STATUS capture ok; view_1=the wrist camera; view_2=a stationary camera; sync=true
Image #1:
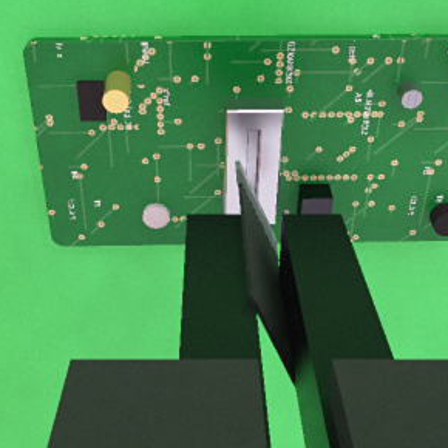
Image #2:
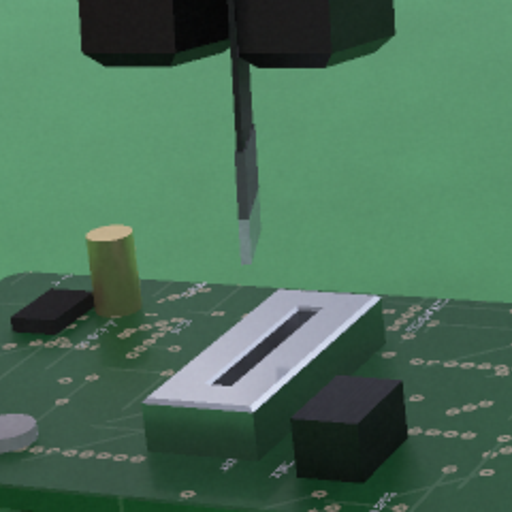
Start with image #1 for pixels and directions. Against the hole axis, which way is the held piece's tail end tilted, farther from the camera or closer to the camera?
closer

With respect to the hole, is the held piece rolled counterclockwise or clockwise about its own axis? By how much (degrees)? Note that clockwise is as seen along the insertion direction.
counterclockwise, 24°

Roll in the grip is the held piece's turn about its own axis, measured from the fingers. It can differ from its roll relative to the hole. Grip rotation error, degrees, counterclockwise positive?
+24°

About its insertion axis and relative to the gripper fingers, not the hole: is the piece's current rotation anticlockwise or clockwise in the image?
anticlockwise
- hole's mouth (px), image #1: (252, 171)
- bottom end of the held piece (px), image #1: (255, 199)
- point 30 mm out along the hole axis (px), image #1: (266, 270)
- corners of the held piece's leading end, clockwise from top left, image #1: (234, 161), (239, 159), (274, 234), (270, 236)
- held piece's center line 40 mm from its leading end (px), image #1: (272, 324)
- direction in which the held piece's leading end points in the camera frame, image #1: [0.00, -0.43, 0.90]
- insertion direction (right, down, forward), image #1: [-0.03, -0.57, 0.82]
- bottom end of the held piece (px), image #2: (251, 246)
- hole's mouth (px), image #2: (265, 344)
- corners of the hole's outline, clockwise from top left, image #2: (208, 383), (298, 307), (318, 308), (230, 384)
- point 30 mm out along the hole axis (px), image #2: (228, 30)
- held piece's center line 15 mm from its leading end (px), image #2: (241, 82)
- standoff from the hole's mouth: 9.5 mm
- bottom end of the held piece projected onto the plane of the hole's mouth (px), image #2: (262, 344)
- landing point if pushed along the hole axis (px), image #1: (251, 171)

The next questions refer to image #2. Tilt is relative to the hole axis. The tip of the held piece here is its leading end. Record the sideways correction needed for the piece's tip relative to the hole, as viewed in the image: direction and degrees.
Right, 3°
